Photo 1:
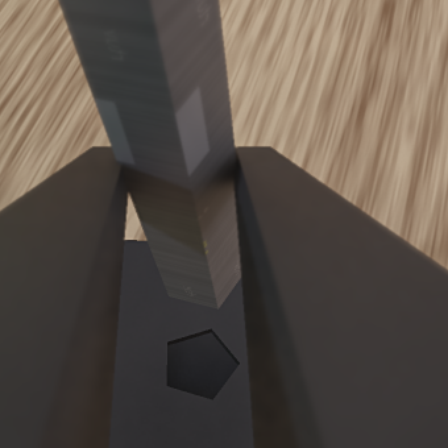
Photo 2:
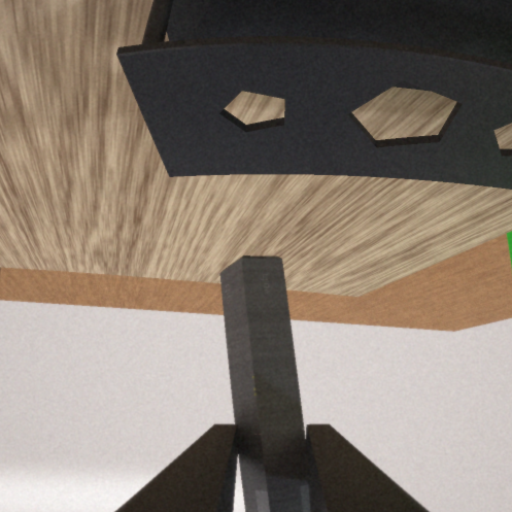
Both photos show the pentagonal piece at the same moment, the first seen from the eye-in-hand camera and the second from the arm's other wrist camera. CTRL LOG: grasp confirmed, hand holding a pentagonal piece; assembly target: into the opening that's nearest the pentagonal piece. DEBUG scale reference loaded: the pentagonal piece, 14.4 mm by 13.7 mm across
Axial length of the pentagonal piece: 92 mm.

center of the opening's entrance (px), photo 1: [199, 363]
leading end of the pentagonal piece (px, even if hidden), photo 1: [204, 273]
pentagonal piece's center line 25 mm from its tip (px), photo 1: [189, 209]
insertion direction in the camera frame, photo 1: [0.00, 0.65, 0.76]
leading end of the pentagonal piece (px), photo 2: [253, 265]
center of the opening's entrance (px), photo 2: [255, 112]
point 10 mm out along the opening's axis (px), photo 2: [254, 145]
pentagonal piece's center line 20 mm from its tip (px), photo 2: [263, 354]
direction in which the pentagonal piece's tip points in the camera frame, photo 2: [-0.12, -0.97, 0.23]
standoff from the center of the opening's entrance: 38 mm
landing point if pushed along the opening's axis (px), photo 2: [256, 123]
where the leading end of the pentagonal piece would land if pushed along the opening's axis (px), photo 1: [199, 344]
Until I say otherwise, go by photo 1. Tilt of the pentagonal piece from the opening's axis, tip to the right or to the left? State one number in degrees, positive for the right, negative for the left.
+6
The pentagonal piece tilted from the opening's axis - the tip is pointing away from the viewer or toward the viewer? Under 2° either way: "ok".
away
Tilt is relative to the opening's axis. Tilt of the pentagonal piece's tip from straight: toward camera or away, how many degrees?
Away, 4°
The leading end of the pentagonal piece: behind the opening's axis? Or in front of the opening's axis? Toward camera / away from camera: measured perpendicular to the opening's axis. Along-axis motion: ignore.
behind
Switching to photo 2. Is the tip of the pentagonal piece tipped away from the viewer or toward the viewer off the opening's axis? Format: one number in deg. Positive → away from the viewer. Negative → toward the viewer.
+3
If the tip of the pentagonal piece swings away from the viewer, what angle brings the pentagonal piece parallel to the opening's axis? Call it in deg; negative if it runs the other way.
-3
